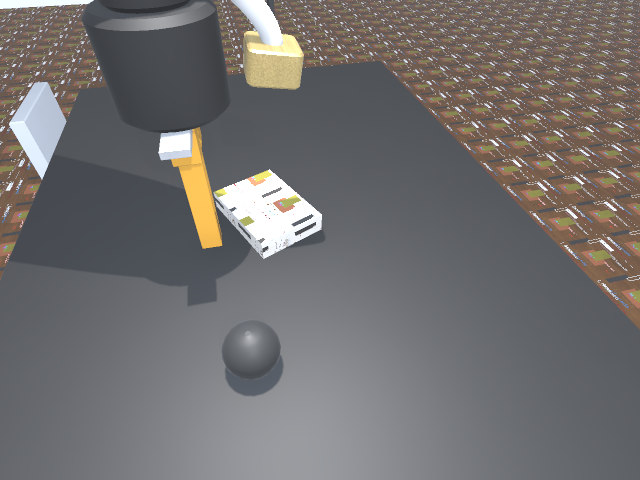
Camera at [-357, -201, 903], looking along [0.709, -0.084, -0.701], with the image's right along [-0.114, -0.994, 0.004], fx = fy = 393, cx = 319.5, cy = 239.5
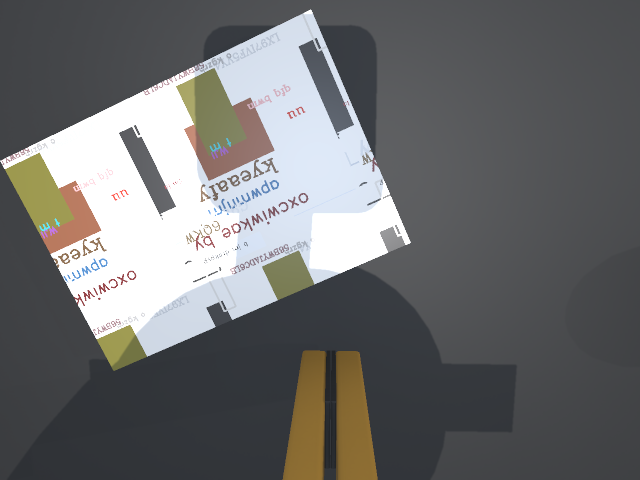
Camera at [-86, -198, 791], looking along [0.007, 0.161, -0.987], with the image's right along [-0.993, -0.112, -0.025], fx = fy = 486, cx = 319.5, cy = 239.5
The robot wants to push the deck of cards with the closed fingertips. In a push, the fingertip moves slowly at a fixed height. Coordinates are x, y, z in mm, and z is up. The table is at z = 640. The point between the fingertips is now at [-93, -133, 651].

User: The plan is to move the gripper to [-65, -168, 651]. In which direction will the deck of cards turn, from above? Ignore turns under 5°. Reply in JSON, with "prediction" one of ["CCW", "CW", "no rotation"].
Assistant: {"prediction": "no rotation"}

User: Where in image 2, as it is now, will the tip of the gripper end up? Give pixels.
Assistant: [251, 257]

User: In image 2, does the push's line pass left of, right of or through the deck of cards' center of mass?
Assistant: Through it

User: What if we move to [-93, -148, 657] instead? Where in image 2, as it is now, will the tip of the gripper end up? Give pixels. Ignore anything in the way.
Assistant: [336, 337]

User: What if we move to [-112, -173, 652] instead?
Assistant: [411, 259]

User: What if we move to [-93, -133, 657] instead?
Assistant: [330, 386]

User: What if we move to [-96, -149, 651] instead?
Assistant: [346, 328]
